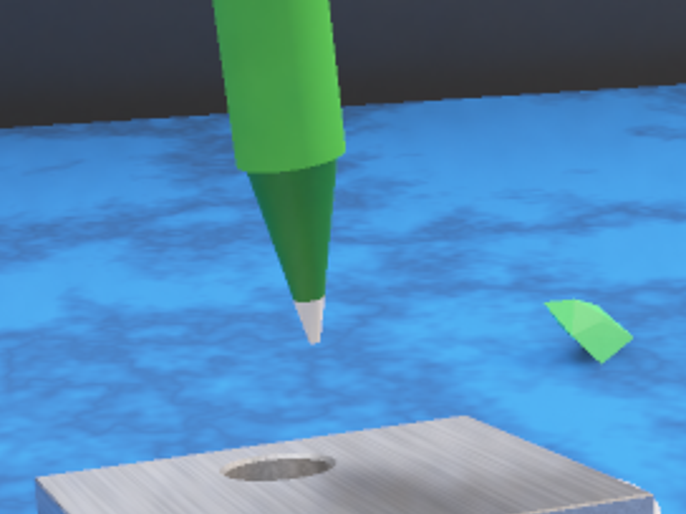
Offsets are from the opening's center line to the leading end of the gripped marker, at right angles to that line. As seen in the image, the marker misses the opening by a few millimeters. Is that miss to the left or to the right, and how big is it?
To the right, 7.0 mm
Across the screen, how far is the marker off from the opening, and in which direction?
7.0 mm to the right
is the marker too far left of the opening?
no
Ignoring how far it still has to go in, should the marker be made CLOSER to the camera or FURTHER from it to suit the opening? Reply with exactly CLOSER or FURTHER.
CLOSER
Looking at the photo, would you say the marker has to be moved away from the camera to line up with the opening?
No
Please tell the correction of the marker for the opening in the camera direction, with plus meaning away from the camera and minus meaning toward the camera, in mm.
-4.2 mm
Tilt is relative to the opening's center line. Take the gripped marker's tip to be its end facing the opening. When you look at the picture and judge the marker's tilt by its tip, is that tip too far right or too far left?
The tip is too far right.
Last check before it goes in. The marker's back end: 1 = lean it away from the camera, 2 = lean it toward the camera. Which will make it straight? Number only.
1
